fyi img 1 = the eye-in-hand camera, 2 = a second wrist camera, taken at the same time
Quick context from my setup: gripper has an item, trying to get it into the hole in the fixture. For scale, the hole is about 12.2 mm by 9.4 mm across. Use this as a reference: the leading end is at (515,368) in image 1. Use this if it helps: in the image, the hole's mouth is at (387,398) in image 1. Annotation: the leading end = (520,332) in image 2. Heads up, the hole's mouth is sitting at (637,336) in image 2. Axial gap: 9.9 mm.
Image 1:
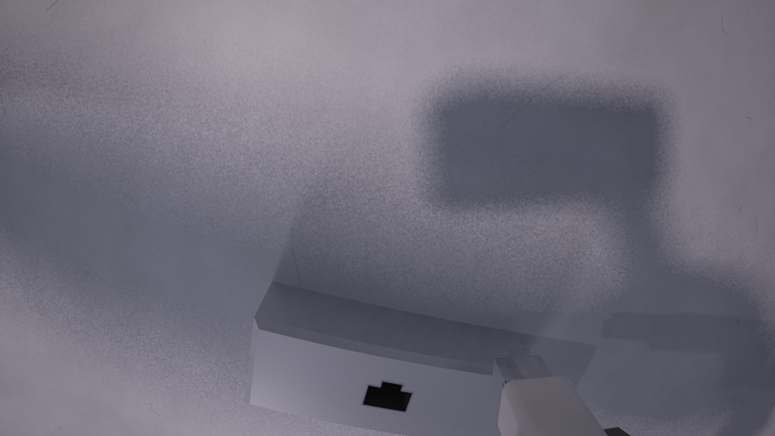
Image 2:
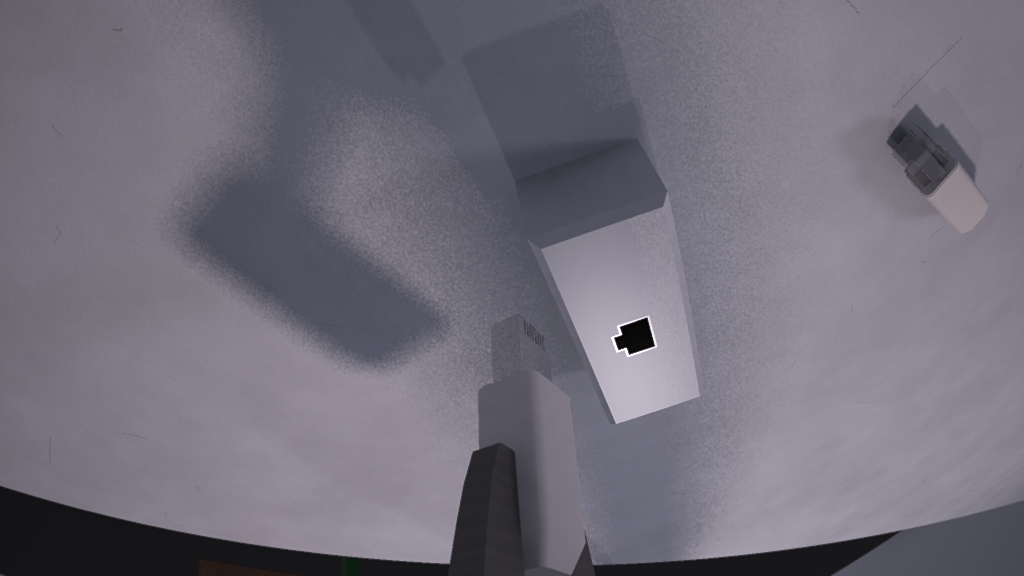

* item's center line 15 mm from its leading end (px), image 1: (533,402)
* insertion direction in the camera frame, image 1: [-0.02, -0.29, 0.96]
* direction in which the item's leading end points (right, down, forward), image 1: [0.00, -0.20, 0.98]
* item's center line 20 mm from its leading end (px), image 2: (525,416)
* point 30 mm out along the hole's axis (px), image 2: (671,438)
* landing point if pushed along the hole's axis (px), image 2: (514,299)
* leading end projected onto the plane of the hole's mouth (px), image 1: (505,346)
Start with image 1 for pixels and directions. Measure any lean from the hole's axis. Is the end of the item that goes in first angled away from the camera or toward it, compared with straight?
away
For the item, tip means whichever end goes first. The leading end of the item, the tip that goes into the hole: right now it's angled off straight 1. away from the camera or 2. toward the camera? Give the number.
1
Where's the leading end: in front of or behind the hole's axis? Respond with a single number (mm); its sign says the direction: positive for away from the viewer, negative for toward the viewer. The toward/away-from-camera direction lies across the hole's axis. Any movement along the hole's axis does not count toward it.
-8.5
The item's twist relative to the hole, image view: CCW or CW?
CCW
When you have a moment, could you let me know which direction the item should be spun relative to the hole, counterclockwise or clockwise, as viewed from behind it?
Clockwise
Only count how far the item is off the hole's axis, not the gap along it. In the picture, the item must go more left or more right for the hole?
More left
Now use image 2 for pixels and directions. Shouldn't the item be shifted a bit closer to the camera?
No
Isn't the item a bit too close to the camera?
Yes
